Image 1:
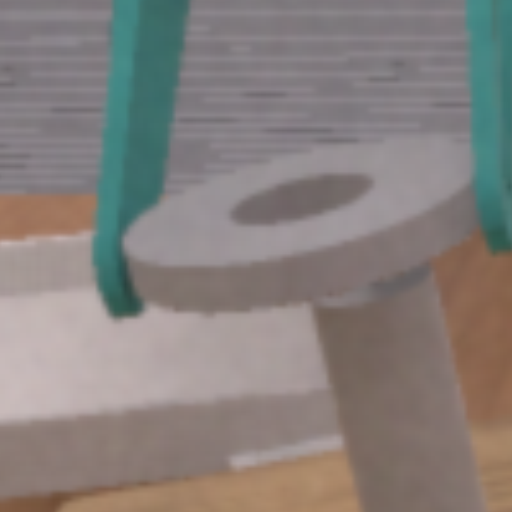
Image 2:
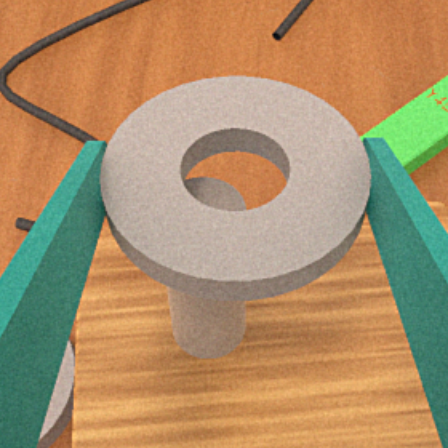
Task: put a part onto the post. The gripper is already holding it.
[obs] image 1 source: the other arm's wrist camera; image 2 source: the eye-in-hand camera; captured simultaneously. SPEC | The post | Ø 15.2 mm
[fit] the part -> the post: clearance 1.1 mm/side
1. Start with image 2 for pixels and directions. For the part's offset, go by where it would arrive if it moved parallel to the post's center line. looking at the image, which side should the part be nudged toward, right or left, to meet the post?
left

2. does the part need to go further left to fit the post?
yes
